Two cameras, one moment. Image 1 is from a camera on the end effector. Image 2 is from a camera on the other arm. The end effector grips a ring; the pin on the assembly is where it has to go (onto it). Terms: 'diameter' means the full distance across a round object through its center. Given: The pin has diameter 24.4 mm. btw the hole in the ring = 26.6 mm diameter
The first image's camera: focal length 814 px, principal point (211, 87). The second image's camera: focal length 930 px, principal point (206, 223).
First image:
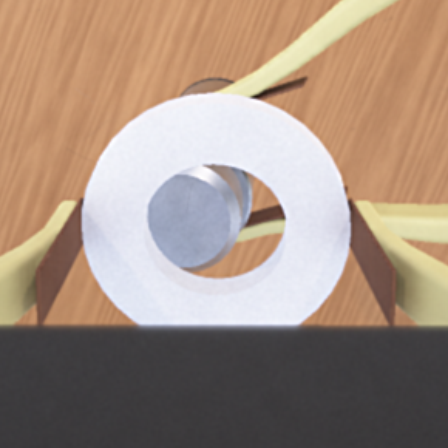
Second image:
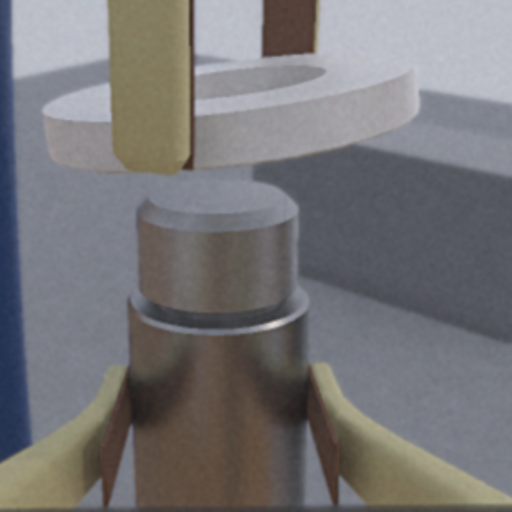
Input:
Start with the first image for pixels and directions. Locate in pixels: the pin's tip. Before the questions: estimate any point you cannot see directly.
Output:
(181, 221)

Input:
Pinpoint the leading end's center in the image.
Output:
(216, 216)

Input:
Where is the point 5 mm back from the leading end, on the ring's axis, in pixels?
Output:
(215, 228)

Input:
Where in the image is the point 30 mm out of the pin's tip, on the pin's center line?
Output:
(161, 281)

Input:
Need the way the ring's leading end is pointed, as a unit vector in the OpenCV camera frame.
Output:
[0.05, -0.29, 0.96]

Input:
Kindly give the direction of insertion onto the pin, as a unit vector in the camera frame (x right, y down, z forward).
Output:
[0.08, -0.18, 0.98]

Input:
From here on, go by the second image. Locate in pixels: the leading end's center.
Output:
(232, 127)

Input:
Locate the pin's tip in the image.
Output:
(216, 195)

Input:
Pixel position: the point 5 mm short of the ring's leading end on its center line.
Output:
(228, 90)

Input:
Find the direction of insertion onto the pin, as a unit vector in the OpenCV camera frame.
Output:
[0.01, 0.96, 0.29]

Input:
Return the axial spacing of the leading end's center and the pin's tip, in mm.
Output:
12.0 mm

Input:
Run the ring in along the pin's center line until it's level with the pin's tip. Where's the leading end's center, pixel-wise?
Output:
(233, 212)

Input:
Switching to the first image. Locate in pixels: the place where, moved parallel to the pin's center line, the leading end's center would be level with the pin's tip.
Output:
(220, 197)

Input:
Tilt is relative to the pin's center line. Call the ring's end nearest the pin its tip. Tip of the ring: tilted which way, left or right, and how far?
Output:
3.4° to the left

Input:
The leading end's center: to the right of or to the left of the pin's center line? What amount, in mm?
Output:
Right, 6.4 mm

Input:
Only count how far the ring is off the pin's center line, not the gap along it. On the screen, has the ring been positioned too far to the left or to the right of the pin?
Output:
It has been positioned too far to the right.

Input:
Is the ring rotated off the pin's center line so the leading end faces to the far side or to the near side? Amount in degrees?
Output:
Near side, 5.5°

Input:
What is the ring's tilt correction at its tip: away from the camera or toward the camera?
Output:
The tip needs 5.5° away from the camera.

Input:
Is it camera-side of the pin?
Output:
Yes.

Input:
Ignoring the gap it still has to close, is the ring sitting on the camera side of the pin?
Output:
Yes
